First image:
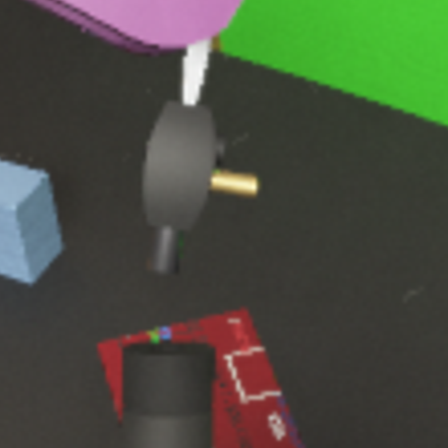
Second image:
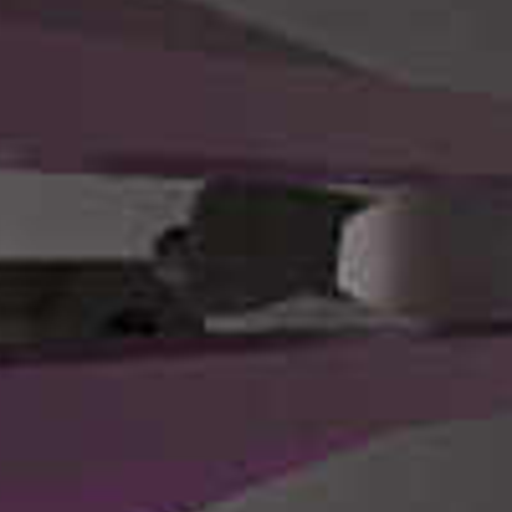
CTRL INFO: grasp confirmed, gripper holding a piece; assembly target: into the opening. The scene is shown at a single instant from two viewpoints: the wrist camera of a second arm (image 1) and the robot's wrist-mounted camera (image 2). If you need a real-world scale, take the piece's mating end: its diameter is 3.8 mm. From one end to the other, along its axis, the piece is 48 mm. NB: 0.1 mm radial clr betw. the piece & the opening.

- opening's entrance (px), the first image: [168, 347]
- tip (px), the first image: [162, 271]
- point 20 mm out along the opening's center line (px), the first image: [169, 177]
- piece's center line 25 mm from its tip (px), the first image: [194, 67]
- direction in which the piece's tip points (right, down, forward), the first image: [-0.15, 0.94, 0.29]
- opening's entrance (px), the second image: [131, 336]
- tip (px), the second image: [177, 254]
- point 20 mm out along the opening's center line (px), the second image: [244, 346]
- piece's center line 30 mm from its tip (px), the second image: [444, 255]
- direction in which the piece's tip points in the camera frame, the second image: [-0.70, 0.00, 0.71]
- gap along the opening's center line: 8 mm
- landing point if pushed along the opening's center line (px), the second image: [132, 255]
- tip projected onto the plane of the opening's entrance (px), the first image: [161, 339]

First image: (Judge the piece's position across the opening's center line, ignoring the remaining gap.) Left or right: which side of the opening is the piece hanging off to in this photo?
left

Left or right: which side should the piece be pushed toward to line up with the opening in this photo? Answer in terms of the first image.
right

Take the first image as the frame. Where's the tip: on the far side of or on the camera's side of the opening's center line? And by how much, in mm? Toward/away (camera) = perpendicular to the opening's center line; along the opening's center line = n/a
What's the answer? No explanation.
far side, 6 mm

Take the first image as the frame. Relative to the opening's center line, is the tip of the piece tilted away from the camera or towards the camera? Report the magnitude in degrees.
towards, 1°

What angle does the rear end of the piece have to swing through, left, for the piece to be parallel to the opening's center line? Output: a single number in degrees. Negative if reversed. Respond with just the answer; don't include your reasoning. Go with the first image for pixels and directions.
9

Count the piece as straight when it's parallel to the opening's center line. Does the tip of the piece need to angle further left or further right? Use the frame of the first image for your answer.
Further right
